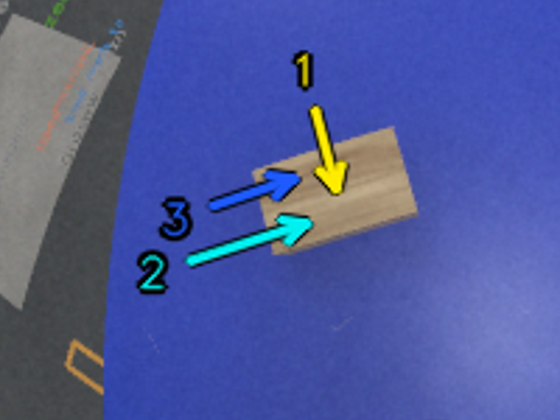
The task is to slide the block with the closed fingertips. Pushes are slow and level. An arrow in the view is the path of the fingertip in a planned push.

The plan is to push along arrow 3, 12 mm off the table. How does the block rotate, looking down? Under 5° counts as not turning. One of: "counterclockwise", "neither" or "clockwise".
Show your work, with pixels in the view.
The push goes from (213, 205) to (293, 178).
In the view, it goes mostly right.
The center of mass is at (337, 193).
The push's line passes above the center of mass.
Pushing right, above the center of mass, turns it clockwise.
Answer: clockwise
